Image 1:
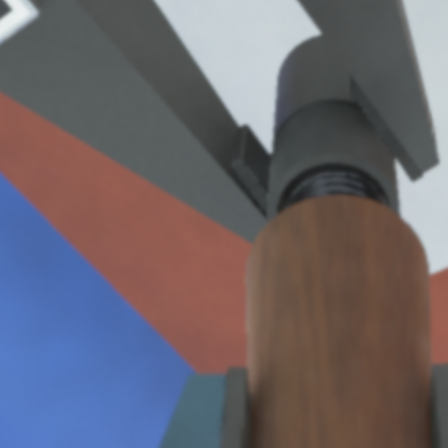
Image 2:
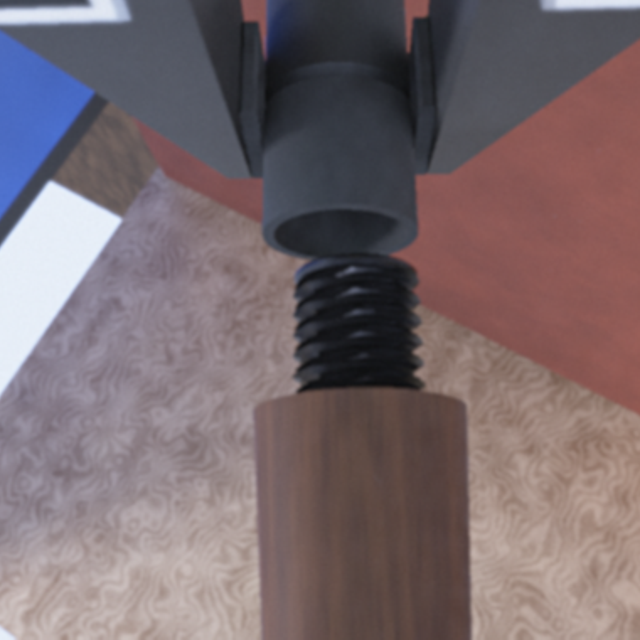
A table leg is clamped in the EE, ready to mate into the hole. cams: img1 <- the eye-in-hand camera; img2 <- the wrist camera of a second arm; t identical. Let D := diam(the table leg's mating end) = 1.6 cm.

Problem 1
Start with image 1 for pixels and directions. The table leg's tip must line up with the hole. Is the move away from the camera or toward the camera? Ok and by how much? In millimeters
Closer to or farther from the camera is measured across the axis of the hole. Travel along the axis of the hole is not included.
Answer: away, 2.7 mm
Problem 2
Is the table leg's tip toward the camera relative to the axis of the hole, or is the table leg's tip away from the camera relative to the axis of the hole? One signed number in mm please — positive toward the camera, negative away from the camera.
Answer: 2.7
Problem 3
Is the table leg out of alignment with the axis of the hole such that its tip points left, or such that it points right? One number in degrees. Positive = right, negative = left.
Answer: 0
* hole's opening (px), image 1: (333, 215)
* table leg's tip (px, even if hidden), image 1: (336, 218)
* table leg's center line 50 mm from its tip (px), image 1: (340, 426)
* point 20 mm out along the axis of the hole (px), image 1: (334, 284)
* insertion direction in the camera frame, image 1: [0.00, -0.60, 0.80]
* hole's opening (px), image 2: (340, 235)
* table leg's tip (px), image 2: (355, 273)
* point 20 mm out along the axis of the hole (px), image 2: (343, 390)
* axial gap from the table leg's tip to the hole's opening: 5.9 mm
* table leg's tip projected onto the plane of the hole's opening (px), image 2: (354, 229)
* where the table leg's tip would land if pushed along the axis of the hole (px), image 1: (336, 199)
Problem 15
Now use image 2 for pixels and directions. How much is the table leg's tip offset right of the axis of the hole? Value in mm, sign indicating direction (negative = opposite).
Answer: 1.8
